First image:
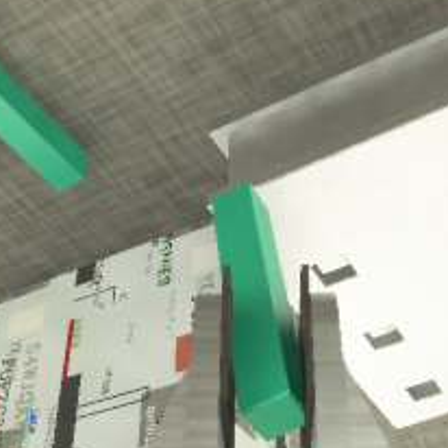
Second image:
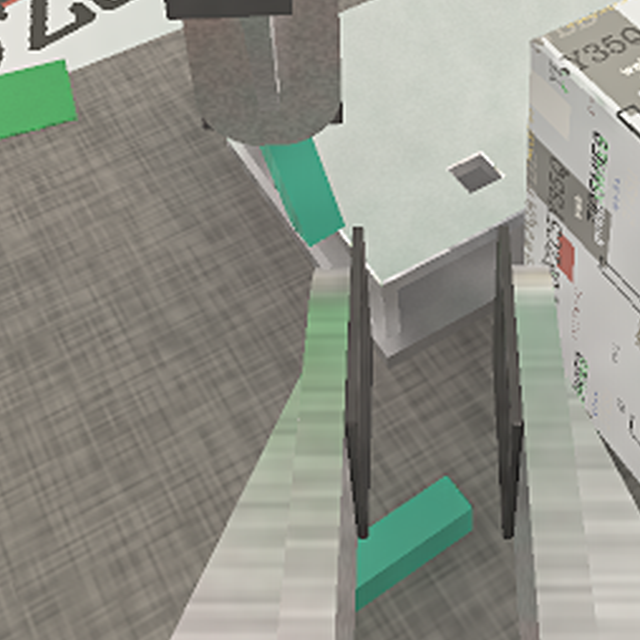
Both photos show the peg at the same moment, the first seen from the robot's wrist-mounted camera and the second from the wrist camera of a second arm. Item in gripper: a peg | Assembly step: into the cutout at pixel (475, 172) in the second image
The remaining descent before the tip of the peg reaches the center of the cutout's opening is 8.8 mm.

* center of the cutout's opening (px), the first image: (333,271)
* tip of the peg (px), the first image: (239,203)
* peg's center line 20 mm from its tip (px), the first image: (252,277)
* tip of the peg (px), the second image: (319,227)
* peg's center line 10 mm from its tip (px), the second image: (302,185)
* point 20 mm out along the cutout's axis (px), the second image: (474,94)
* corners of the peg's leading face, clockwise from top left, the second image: (292,227), (327,206), (346,227), (310,249)
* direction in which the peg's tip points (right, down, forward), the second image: [0.24, 0.78, 0.57]
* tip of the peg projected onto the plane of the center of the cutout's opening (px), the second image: (323,260)
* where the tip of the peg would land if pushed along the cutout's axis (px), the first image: (239,168)

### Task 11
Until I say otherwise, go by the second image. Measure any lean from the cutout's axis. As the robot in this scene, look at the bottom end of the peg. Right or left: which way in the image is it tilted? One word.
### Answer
right

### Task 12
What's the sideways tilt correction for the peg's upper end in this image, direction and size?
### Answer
Right, 11°

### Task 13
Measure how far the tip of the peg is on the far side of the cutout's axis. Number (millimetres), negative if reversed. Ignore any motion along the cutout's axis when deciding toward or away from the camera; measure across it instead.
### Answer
-19

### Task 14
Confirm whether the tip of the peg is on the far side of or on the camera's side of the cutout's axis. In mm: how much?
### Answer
19 mm to the camera's side

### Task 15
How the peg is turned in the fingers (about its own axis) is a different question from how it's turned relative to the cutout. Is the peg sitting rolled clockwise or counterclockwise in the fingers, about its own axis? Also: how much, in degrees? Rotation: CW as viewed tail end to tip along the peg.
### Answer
28° counterclockwise

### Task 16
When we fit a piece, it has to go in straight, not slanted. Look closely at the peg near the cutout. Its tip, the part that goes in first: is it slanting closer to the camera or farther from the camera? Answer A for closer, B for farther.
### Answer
A
